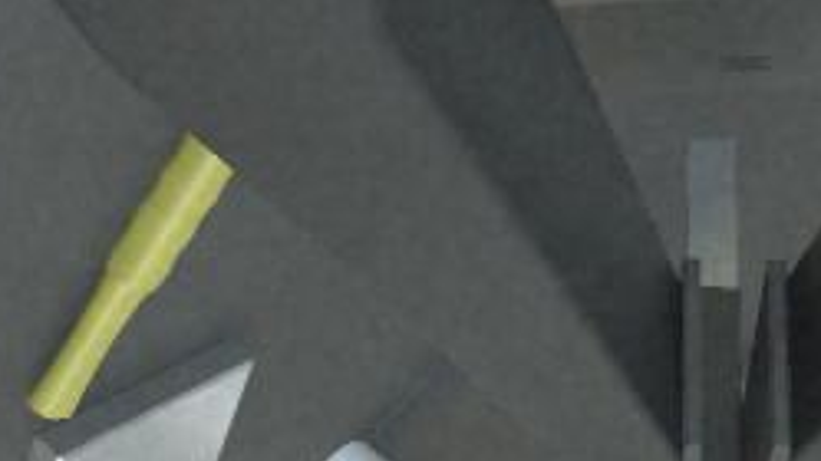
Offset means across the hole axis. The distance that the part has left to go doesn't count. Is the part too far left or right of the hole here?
left

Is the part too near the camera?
Yes

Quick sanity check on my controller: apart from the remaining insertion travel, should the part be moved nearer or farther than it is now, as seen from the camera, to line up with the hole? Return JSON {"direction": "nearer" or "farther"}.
{"direction": "farther"}

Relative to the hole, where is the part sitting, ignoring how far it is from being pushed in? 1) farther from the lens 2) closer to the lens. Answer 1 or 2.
2

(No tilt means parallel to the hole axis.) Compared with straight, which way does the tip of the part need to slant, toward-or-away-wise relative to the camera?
Toward the camera
